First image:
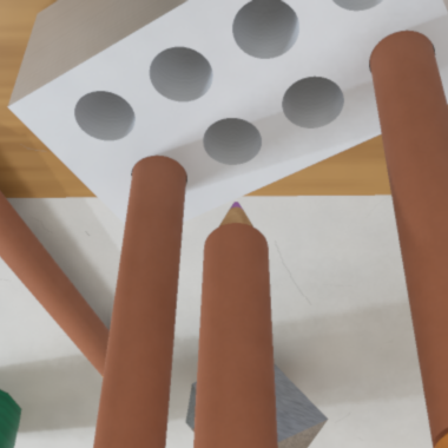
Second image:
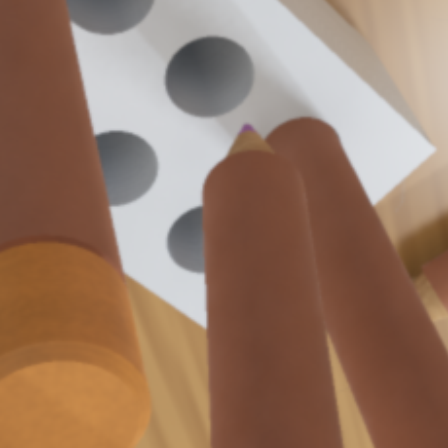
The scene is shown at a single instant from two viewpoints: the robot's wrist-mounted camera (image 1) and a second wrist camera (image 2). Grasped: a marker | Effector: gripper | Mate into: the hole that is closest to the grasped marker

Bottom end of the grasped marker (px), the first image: [236, 203]
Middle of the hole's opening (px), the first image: [232, 142]
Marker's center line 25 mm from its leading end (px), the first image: [236, 273]
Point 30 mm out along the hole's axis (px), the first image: [230, 230]
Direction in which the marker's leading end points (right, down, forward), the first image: [0.00, -0.68, 0.73]
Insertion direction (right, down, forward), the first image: [0.01, -0.78, 0.62]
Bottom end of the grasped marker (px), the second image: [247, 127]
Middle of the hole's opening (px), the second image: [210, 77]
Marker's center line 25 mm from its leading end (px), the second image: [256, 229]
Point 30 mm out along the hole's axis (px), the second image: [248, 178]
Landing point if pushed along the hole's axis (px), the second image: [222, 67]
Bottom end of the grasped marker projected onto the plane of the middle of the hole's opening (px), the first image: [237, 149]
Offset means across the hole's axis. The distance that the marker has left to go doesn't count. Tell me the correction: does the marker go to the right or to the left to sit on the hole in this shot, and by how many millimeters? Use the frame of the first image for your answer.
To the left, 1.2 millimeters
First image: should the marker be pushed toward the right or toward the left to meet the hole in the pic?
toward the left
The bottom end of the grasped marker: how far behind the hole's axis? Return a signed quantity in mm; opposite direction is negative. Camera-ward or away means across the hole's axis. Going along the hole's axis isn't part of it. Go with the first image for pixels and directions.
2.3
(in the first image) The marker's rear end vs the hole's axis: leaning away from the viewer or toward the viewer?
Toward
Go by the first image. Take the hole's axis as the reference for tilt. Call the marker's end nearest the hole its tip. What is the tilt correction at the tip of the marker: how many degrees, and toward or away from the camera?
9° toward the camera
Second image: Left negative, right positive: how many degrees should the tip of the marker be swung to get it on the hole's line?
-9°
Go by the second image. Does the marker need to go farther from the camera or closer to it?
Farther from the camera, by 0.9 mm.
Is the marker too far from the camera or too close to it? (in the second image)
Too close to the camera, by 0.9 mm.
